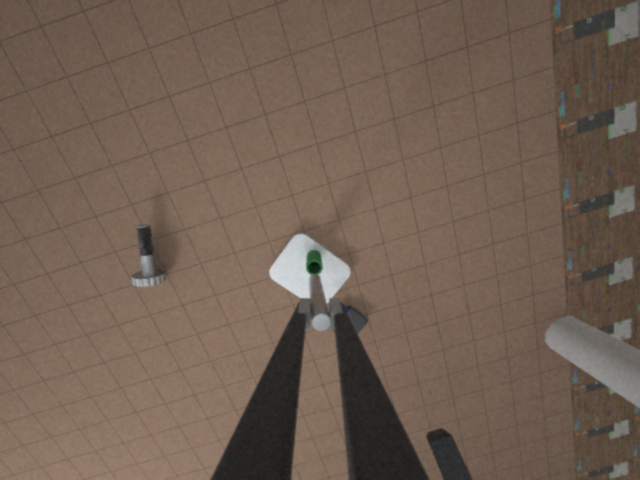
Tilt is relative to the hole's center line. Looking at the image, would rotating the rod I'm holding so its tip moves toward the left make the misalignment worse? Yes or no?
Yes

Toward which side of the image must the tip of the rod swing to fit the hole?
Right

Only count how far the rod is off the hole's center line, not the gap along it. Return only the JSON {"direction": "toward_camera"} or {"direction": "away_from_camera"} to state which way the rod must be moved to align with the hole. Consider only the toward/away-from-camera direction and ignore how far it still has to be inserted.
{"direction": "toward_camera"}

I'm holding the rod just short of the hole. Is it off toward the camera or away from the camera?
It's off away from the camera.

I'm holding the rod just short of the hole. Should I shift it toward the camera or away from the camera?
I should shift it toward the camera.
